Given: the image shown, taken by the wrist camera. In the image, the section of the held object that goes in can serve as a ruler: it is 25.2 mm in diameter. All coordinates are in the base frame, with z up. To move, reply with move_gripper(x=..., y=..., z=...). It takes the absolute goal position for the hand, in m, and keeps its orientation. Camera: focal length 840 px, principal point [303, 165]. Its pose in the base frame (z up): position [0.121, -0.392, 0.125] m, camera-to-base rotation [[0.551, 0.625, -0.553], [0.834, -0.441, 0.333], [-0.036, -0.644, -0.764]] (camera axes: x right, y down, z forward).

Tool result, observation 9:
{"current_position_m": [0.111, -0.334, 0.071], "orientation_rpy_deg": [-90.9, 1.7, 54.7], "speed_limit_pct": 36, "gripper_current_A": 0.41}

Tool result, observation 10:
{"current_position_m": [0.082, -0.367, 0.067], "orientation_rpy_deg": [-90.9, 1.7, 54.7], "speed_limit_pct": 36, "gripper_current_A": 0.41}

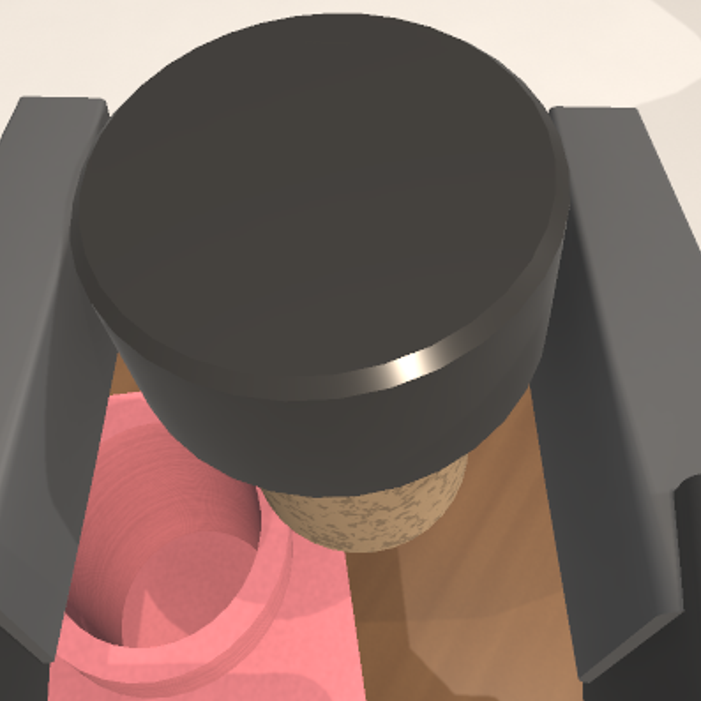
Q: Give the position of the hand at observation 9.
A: [0.111, -0.334, 0.071]

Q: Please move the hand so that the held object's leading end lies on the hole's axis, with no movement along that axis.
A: move_gripper(x=0.073, y=-0.390, z=0.067)

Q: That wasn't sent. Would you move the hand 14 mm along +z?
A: move_gripper(x=0.082, y=-0.367, z=0.081)
